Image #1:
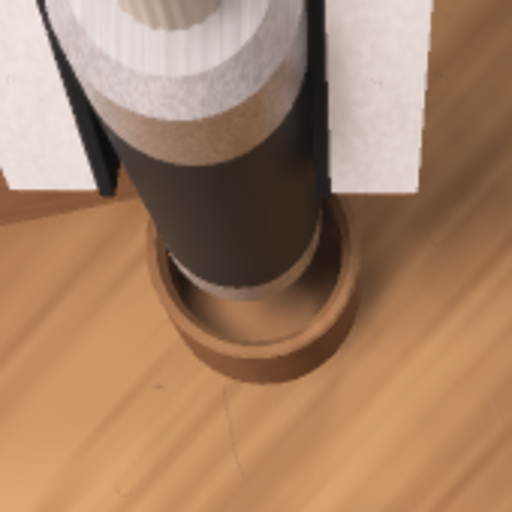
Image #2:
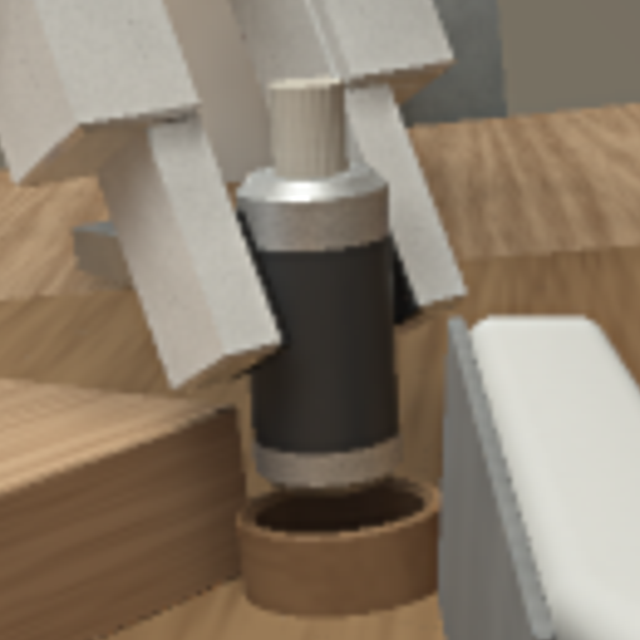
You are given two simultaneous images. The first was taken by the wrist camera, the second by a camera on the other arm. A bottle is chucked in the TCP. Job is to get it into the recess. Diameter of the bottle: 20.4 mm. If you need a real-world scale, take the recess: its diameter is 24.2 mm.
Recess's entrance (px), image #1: (253, 246)
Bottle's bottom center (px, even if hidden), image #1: (243, 224)
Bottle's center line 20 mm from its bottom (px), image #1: (217, 134)
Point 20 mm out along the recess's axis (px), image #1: (229, 155)
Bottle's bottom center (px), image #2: (328, 476)
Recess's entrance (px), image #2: (339, 504)
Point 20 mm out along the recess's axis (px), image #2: (324, 366)
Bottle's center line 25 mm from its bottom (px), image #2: (318, 302)
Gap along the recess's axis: 4 mm
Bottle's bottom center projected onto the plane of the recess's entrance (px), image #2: (331, 504)
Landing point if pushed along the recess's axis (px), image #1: (247, 240)
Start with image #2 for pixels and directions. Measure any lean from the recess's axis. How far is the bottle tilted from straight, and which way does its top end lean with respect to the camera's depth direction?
2 degrees, top end toward the camera
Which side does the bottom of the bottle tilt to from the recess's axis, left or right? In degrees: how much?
2° left
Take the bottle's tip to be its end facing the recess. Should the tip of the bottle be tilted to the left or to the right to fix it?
The tip should be tilted to the right.
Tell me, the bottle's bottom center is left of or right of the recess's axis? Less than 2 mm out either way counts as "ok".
ok
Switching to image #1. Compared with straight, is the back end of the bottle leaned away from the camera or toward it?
Toward the camera
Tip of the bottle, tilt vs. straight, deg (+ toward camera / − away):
-3°
